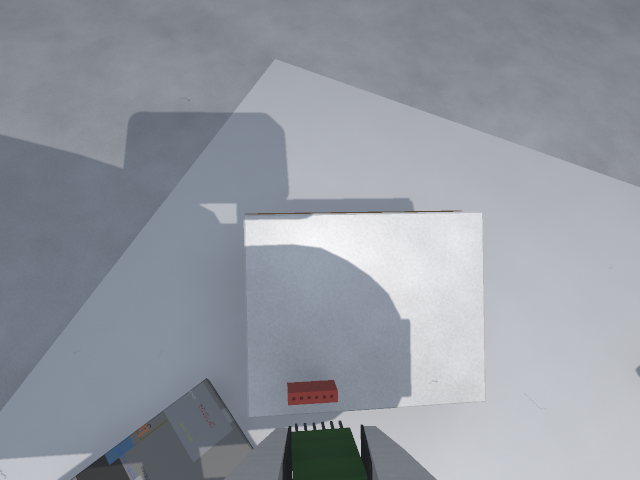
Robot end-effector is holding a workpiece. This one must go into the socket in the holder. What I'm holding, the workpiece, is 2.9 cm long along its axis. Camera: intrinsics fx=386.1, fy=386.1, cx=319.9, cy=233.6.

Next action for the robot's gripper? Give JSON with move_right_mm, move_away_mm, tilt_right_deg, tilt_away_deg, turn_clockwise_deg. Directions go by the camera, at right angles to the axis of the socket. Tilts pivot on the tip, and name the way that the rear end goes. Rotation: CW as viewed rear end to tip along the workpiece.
{"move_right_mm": 0.0, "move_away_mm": 0.0, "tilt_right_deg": 0, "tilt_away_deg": 0, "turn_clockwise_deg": 0}
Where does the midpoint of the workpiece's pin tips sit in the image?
[318, 423]
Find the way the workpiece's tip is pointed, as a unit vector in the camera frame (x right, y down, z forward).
[-0.11, -0.01, 0.99]
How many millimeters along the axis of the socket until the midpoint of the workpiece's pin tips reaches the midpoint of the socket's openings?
17.4 mm
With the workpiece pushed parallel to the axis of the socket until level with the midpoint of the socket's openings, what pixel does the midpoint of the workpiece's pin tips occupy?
[312, 397]
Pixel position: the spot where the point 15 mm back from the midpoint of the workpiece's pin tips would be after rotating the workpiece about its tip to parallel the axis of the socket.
[324, 452]
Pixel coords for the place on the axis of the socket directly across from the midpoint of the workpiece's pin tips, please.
[318, 423]
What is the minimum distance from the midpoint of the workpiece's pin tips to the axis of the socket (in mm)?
0.0 mm
